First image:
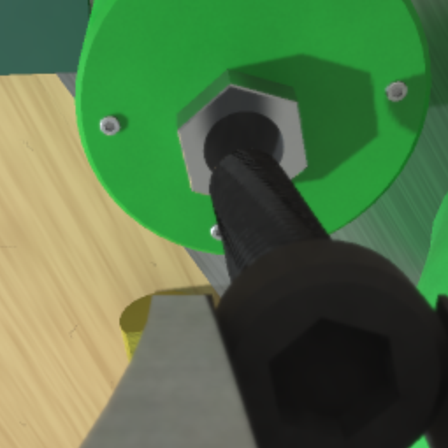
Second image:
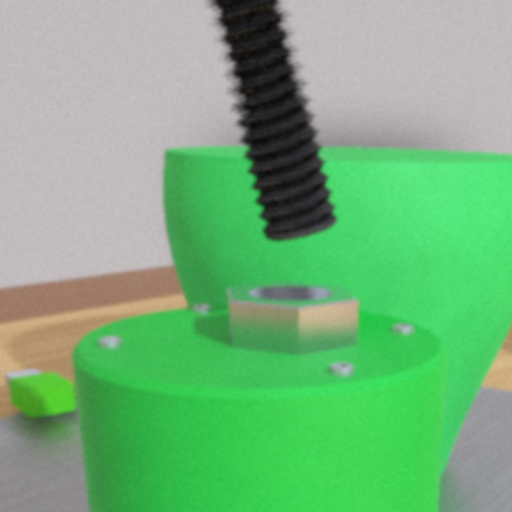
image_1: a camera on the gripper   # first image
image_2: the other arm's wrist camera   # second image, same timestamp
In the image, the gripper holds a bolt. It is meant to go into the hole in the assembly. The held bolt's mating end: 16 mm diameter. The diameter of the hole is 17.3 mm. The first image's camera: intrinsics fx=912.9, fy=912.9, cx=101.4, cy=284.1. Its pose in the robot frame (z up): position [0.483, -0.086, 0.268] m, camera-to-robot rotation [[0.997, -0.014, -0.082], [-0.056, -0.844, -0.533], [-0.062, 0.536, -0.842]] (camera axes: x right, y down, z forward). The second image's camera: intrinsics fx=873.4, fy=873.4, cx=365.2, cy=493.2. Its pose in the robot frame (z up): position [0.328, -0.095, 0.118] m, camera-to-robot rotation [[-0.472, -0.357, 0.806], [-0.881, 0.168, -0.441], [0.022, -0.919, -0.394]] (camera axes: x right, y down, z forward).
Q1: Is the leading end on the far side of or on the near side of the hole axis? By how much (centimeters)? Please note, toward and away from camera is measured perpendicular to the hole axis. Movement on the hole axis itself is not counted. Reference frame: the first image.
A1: far side, 0.24 cm

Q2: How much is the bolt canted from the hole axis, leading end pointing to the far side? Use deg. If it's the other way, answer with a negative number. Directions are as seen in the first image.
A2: 14.0

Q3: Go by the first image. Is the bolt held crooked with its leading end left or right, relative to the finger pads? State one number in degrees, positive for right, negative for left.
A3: 3.4

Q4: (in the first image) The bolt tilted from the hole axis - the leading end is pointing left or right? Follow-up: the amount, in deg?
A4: left, 3.3°

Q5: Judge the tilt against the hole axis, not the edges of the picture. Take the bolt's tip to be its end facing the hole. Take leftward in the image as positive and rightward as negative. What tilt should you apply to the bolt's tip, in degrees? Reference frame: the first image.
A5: -3.3°
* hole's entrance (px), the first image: [243, 149]
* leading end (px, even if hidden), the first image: [246, 185]
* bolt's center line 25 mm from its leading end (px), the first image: [259, 214]
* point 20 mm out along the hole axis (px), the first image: [250, 190]
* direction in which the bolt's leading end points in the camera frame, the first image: [0.06, -0.31, 0.95]
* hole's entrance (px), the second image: [290, 292]
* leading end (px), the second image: [301, 230]
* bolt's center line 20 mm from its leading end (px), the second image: [276, 127]
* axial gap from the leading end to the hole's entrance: 1.26 cm
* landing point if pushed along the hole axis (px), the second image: [301, 292]
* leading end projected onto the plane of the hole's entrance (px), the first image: [242, 159]
